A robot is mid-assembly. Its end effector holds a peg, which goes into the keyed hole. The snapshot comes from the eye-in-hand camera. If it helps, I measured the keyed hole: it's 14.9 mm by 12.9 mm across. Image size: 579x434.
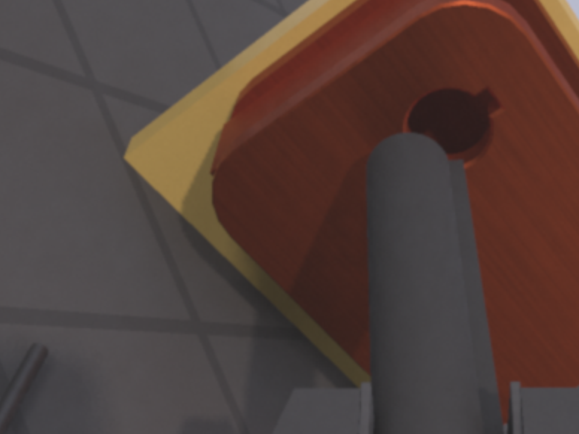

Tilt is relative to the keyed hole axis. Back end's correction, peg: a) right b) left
b
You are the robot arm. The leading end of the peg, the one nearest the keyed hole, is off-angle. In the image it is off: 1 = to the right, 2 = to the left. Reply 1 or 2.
2
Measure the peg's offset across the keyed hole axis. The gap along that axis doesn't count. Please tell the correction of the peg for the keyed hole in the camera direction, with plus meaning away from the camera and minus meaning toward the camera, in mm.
-2.2 mm
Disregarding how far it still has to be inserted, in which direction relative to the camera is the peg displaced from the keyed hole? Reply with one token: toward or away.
away
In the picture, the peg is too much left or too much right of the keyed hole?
Too much left
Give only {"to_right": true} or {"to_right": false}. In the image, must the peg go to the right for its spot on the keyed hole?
{"to_right": true}
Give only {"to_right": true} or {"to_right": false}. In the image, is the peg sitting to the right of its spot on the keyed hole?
{"to_right": false}
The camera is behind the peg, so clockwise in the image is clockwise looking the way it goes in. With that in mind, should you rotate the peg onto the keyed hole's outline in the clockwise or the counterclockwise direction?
Rotate it in the counterclockwise direction.
